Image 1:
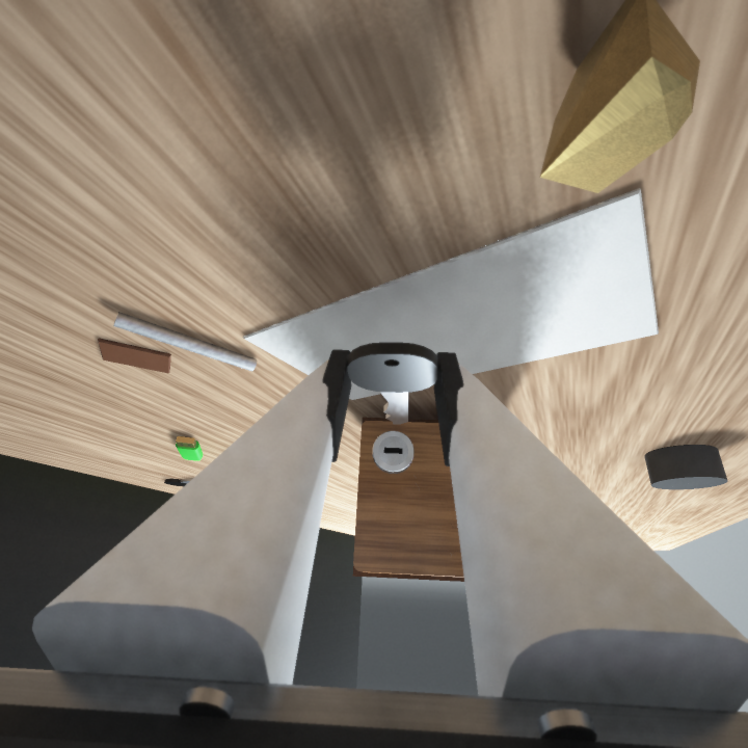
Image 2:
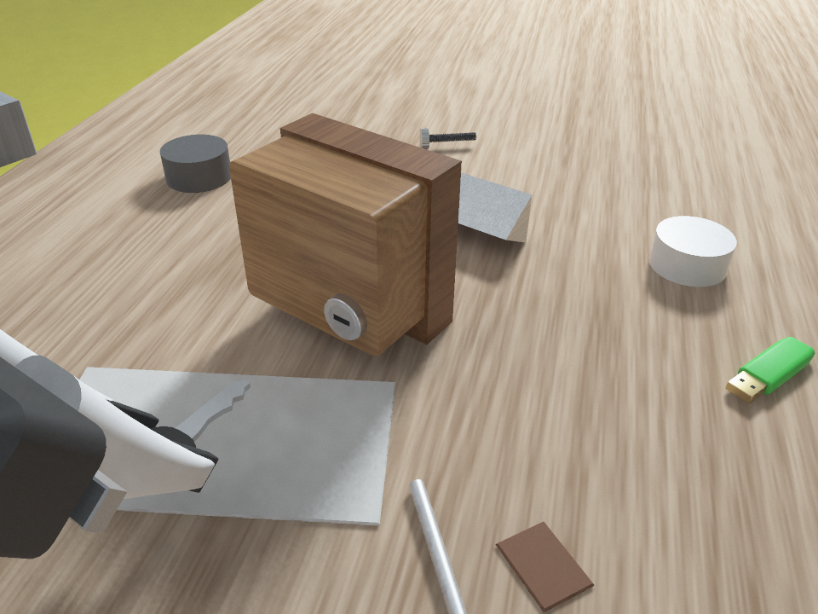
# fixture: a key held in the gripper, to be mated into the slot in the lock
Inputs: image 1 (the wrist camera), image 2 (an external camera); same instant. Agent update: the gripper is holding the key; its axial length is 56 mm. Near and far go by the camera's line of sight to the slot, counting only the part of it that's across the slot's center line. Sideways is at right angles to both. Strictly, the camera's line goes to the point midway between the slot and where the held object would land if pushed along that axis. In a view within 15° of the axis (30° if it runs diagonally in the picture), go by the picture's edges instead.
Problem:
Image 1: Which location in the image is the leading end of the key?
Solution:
(396, 421)

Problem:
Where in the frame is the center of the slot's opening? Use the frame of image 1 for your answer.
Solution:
(393, 450)

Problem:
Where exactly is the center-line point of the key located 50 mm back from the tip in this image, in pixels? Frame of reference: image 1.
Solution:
(392, 359)

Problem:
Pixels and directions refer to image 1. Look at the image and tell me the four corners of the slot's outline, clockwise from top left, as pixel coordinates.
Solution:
(384, 447), (402, 448), (402, 453), (384, 453)

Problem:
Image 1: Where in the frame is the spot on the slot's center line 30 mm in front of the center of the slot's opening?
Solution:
(395, 431)

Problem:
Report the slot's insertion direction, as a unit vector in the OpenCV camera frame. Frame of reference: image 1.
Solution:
[0.02, 0.43, 0.90]

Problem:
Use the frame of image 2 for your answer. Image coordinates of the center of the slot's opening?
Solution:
(341, 320)

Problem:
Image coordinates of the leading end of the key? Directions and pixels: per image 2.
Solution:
(247, 383)

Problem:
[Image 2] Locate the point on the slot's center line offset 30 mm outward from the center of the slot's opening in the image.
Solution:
(292, 357)

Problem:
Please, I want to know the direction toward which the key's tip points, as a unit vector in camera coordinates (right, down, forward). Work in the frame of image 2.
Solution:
[0.55, -0.50, 0.67]

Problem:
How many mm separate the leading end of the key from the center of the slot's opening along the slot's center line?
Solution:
54.0 mm

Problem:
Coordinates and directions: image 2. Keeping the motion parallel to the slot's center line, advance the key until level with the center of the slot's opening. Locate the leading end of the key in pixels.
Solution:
(341, 313)

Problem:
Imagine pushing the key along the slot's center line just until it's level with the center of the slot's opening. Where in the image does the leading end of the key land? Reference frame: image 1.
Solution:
(393, 458)

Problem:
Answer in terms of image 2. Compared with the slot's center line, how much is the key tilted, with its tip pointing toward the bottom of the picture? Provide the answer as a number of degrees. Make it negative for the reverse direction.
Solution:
-2

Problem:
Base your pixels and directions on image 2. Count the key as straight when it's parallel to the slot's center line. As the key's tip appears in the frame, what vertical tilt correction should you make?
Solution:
Tip tilted down

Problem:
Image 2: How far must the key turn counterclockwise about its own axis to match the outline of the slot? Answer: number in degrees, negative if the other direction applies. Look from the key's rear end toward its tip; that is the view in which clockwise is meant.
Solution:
0

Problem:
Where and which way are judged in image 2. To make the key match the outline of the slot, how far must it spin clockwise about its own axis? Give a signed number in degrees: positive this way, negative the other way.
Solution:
0

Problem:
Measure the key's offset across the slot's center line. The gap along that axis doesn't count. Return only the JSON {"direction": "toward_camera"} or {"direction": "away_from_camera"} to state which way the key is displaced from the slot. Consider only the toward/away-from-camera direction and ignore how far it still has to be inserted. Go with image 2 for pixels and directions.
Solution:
{"direction": "toward_camera"}

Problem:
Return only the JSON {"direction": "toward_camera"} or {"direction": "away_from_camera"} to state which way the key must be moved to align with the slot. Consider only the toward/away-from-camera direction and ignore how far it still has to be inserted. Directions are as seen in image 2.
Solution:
{"direction": "away_from_camera"}

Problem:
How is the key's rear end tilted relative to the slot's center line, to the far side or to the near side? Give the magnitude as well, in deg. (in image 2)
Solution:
Near side, 2°

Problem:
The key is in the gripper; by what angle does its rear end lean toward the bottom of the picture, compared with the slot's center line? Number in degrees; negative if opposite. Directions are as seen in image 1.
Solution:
0

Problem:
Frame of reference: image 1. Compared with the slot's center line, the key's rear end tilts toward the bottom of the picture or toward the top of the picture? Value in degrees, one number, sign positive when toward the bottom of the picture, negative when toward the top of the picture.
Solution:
0
